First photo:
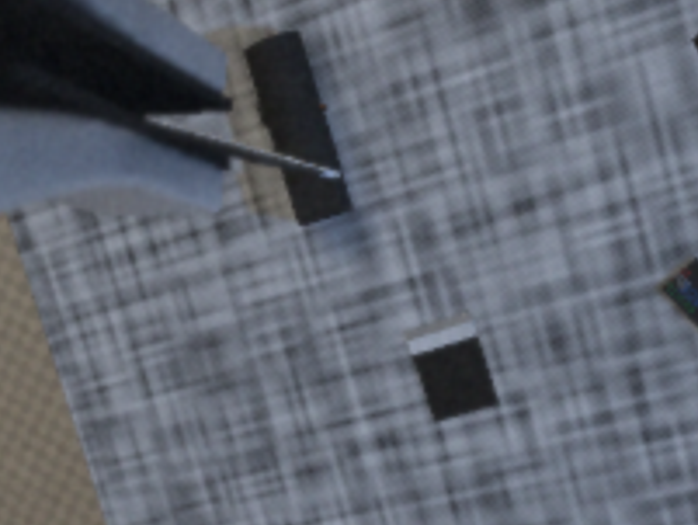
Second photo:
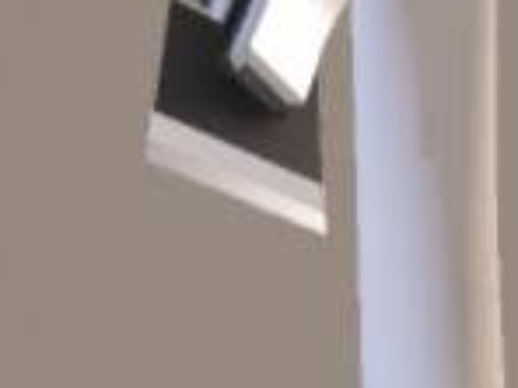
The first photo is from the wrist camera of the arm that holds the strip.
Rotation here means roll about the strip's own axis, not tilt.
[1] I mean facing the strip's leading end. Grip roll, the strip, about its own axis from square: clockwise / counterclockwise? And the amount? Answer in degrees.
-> Counterclockwise, 16 deg
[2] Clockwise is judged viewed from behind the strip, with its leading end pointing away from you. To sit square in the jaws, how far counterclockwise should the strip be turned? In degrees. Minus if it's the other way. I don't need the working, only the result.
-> 16
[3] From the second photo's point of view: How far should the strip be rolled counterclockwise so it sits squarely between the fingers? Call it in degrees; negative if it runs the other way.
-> -16
